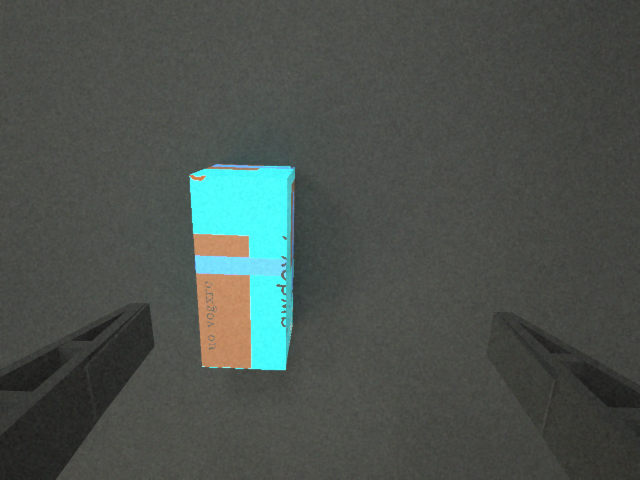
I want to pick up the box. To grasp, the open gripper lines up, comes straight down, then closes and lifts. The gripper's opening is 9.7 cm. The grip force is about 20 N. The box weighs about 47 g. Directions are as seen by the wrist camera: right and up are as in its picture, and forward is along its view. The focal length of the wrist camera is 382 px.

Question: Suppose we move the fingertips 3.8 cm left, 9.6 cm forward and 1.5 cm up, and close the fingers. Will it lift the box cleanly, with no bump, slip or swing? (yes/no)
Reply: yes

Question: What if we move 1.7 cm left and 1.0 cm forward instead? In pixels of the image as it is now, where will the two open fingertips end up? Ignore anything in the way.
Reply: (110, 317) and (420, 325)

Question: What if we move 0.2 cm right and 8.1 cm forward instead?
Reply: (227, 289) and (422, 294)
